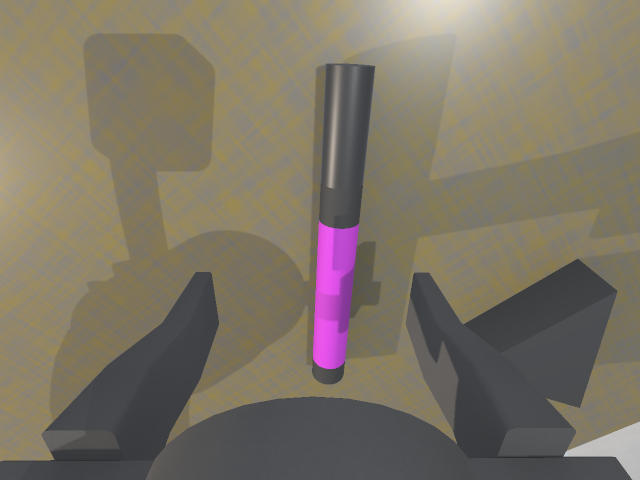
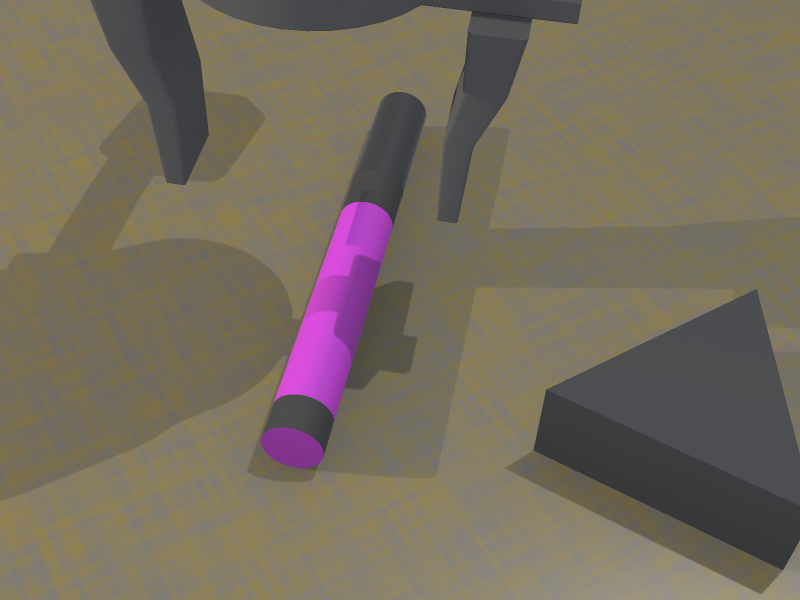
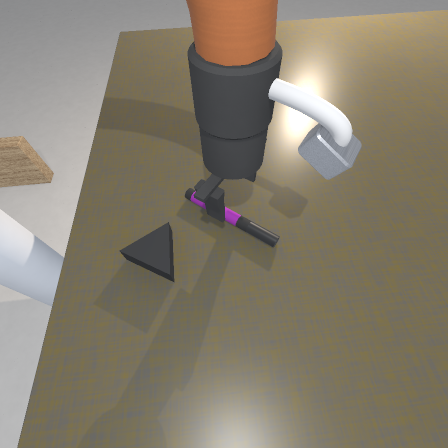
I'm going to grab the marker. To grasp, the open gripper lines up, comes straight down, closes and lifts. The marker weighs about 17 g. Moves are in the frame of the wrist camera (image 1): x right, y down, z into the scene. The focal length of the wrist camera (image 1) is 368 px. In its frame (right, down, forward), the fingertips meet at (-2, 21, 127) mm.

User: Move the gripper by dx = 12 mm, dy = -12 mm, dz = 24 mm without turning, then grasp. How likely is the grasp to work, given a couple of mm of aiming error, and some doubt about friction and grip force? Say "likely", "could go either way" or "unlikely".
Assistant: could go either way
